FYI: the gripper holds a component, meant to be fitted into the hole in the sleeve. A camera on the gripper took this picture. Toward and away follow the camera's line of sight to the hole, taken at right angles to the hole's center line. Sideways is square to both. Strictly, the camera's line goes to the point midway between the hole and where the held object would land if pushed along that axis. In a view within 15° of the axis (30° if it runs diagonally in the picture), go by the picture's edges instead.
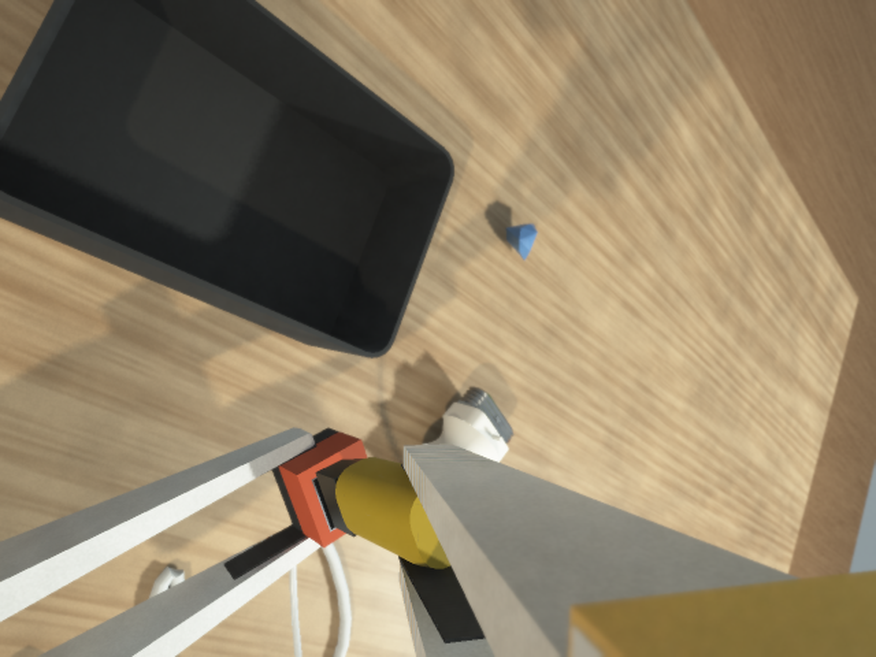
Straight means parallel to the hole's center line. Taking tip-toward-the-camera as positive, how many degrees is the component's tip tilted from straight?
-7 degrees

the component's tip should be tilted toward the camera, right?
yes

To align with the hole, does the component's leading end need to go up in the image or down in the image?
down

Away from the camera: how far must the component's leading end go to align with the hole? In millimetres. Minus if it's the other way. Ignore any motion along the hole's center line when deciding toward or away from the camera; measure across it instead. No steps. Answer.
7.5

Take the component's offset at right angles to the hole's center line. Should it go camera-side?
No.

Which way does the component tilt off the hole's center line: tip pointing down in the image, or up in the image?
down

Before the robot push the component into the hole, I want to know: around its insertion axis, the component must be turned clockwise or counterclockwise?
Counterclockwise

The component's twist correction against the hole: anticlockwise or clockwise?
The twist correction is anticlockwise.

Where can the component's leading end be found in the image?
(346, 488)

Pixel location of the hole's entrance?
(343, 492)

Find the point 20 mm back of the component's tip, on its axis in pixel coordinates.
(377, 499)

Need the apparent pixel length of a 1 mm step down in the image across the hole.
3.3

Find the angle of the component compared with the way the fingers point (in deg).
17

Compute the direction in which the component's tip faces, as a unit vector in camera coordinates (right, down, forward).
[-0.54, 0.08, 0.84]

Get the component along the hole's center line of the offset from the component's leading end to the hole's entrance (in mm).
12.4

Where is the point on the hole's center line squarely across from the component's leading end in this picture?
(362, 503)

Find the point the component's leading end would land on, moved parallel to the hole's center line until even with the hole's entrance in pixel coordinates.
(327, 478)

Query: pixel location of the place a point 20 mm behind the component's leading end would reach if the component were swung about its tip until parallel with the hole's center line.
(382, 506)
